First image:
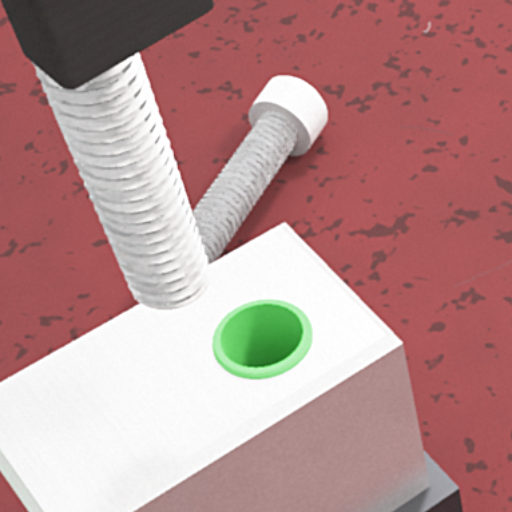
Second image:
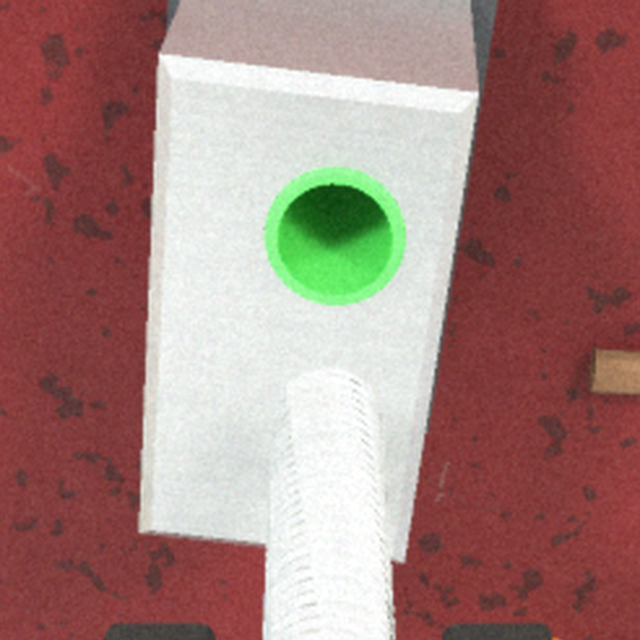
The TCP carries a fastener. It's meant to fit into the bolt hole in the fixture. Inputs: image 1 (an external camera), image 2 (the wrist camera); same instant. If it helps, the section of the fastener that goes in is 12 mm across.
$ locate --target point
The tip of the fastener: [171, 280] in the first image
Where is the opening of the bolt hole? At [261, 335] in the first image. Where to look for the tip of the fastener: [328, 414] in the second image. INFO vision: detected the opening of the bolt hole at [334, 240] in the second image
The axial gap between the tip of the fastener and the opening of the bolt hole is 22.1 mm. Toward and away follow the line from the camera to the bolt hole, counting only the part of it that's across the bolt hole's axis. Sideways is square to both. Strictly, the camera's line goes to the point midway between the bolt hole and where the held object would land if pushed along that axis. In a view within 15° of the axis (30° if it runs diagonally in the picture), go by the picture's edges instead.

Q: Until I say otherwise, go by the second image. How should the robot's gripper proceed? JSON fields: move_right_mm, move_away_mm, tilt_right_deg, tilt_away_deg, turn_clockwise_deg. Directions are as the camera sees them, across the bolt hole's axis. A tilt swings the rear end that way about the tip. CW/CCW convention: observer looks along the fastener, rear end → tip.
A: {"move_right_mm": -1.2, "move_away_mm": -10.7, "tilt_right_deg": -2, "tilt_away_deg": 0, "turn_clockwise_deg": 0}
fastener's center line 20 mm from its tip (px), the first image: [133, 181]
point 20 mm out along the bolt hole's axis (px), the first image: [232, 249]
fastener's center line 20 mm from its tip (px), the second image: [328, 508]
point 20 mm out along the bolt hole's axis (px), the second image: [327, 313]
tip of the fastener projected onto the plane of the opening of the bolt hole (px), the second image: [336, 326]
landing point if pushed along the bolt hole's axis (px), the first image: [209, 374]
